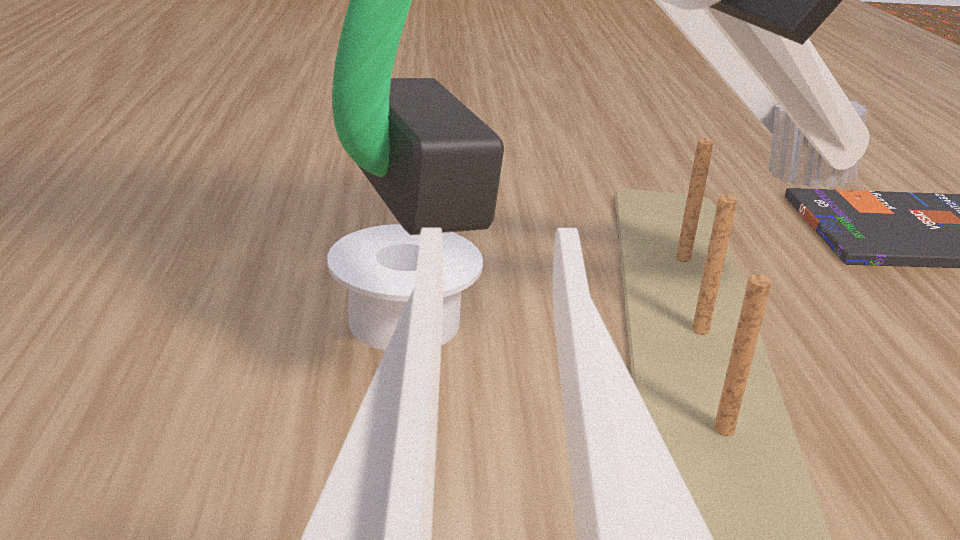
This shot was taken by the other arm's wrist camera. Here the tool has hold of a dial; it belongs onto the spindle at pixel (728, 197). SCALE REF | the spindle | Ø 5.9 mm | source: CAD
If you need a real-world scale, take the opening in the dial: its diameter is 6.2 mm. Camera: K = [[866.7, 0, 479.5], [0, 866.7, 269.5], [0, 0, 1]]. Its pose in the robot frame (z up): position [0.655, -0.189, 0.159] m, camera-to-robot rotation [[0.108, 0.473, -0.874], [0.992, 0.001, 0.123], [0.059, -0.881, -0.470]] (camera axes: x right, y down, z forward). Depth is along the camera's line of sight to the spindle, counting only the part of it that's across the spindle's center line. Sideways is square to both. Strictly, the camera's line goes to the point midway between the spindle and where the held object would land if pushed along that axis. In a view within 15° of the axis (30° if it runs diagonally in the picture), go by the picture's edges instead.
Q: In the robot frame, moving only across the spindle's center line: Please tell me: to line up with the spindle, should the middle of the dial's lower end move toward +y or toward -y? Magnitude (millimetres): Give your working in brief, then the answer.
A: Move to the right ≈ -23.8 mm, along [0.46, 0.89, 0.00]
Move away from the viewer ≈ -25.4 mm, along [-0.89, 0.46, 0.00]
y: -23.8 × 0.89 + -25.4 × 0.46 = -32.9 mm
Answer: -y, 32.9 mm
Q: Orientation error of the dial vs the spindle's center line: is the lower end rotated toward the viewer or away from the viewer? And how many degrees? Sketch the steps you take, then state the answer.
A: If it were straight, the dial would be seen about 71° from end-on
It's seen about 71° from end-on
Its top leans 71 - 71 = 0°
Answer: 0 deg
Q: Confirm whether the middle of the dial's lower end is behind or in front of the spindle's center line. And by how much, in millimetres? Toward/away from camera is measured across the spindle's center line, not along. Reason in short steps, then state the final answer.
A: Lower end at (812, 173), spindle at (728, 197)
Gap along the axis ≈ 4.0 mm
Pushed straight on, it lands at (809, 184)
Its miss has a component of 27.4 px away from the viewer
Scale that way ≈ 1.08 px/mm
Offset = 27.4 / 1.08 = 25.4 mm
Answer: Behind, 25.4 mm
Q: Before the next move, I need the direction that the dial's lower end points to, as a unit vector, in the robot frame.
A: [0.05, 0.09, -0.99]
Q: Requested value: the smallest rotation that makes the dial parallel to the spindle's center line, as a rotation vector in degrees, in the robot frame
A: [-5, 3, 0]
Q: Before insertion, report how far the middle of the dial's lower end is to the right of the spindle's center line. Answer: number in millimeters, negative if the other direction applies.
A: 23.8
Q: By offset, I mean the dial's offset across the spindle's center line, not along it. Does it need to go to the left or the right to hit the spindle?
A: left
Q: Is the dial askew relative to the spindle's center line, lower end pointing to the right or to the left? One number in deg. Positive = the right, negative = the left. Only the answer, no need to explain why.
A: 6
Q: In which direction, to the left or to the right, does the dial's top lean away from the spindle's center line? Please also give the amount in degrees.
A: Left, 6 deg
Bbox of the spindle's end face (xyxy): [720, 194, 736, 200]
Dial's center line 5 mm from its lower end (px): (814, 158)
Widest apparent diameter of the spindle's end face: 15 px
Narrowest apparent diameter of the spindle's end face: 5 px
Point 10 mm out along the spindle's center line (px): (734, 167)
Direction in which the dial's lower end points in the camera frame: [0.04, 0.90, 0.44]
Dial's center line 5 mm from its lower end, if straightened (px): (815, 158)
